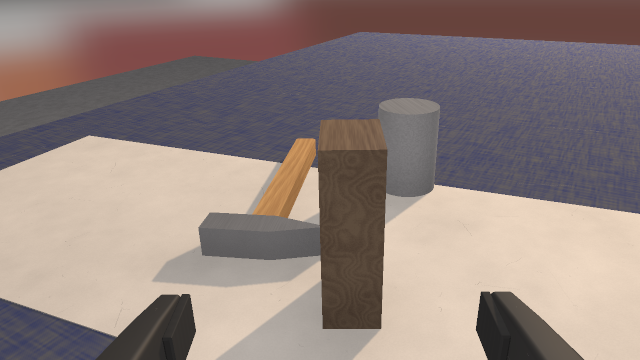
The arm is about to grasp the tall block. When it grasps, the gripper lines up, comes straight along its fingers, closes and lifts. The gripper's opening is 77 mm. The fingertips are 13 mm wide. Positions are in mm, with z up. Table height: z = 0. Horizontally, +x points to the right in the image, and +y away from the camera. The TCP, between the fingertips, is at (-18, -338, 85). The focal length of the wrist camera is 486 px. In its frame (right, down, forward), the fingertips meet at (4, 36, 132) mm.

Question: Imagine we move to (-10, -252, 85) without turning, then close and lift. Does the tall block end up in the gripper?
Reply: No.

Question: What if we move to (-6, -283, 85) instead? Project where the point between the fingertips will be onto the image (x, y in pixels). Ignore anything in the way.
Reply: (363, 215)

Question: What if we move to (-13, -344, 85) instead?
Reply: (352, 326)

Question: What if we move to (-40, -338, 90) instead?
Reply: (251, 297)

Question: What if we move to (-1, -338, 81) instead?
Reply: (395, 322)

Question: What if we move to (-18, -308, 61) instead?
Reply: (333, 311)

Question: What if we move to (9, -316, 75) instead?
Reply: (418, 292)
